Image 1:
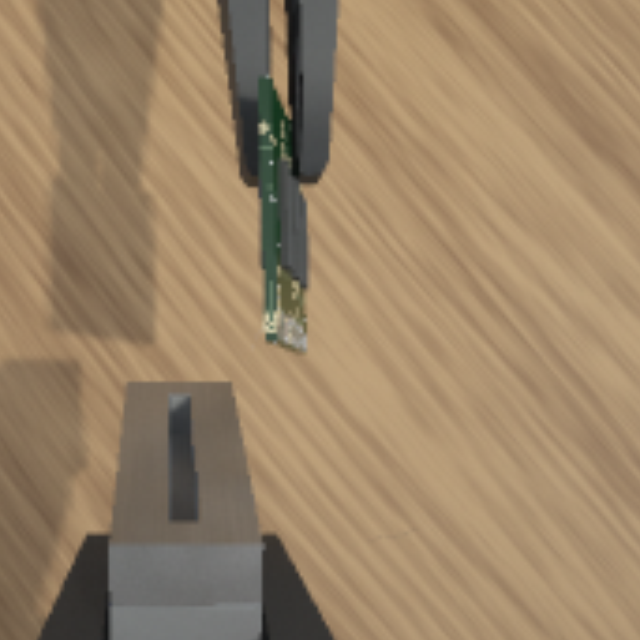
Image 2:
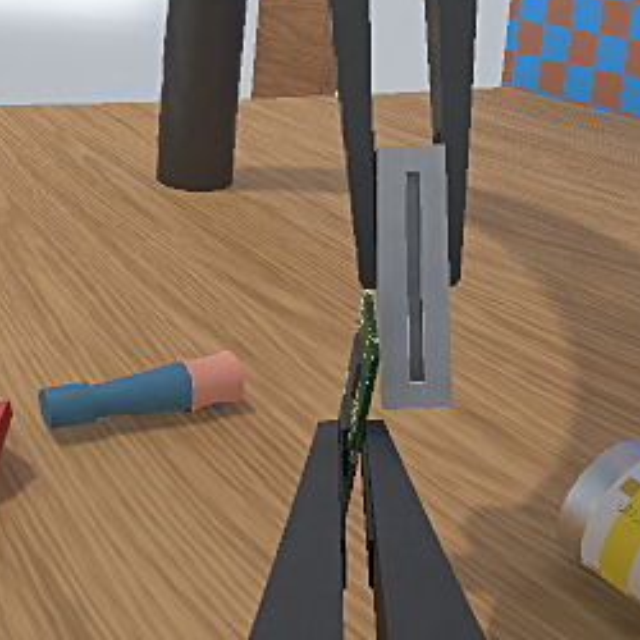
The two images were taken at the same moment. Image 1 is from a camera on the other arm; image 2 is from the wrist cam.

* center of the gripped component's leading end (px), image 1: [288, 348]
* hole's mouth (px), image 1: [182, 449]
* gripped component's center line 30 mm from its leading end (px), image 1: [282, 141]
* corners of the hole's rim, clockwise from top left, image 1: [169, 394], [190, 394], [199, 522], [171, 522]
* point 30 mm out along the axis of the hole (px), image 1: [182, 211]
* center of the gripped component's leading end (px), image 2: [348, 385]
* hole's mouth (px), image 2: [414, 277]
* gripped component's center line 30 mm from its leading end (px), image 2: [352, 456]
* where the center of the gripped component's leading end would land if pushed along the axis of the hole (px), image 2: [348, 380]
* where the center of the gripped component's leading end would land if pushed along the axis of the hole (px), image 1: [288, 394]

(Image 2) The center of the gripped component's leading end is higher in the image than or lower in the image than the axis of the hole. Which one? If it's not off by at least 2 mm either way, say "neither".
lower

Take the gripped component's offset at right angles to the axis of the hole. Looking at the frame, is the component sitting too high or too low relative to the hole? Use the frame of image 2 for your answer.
Too low

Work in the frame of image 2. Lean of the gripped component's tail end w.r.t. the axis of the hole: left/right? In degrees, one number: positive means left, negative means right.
-1

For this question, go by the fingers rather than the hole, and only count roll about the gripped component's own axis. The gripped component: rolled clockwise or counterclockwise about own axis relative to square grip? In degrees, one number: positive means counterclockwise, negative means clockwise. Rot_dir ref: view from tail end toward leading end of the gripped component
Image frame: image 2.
-11

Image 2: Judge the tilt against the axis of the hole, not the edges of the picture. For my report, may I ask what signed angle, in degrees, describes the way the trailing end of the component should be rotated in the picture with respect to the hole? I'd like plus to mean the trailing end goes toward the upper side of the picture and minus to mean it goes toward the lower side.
+17°

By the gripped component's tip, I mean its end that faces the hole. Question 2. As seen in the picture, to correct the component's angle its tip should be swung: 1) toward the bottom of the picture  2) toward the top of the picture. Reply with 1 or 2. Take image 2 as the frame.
1

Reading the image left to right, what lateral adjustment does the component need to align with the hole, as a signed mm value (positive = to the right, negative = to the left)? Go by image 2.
+14.7 mm

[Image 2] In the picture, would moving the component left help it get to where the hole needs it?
No

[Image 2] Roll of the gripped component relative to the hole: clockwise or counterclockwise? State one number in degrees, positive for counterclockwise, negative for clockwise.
-11

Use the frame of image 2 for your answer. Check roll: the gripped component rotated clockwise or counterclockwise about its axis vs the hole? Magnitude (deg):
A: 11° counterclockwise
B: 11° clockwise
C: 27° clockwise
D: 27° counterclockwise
B

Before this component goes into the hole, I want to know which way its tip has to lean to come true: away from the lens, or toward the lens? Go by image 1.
Away from the lens

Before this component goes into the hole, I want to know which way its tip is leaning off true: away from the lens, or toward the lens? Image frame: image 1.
Toward the lens
